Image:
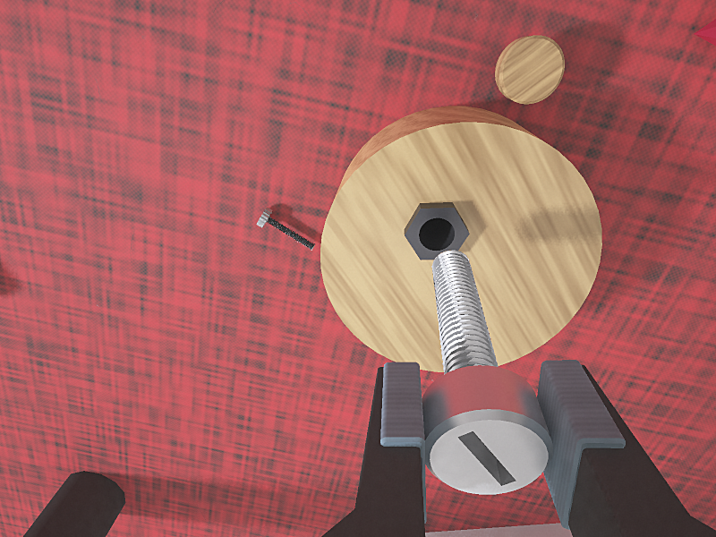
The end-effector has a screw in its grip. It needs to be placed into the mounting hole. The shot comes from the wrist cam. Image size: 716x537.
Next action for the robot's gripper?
Tilt the screw's rear end 3° closer to the camera, pivoting on its leading end. Move the screw 0.2 cm left and 0.3 cm closer to the camera. Then push it straight in.

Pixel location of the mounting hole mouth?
[436, 234]

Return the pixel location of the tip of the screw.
[450, 265]

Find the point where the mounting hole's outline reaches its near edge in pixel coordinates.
[433, 218]

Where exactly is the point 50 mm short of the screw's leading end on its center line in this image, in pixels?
[473, 382]

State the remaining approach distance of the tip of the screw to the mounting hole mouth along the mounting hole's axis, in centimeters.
2.0 cm

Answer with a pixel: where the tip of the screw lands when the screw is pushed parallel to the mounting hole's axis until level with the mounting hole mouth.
[444, 240]

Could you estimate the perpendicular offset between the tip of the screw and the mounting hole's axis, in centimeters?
0.4 cm
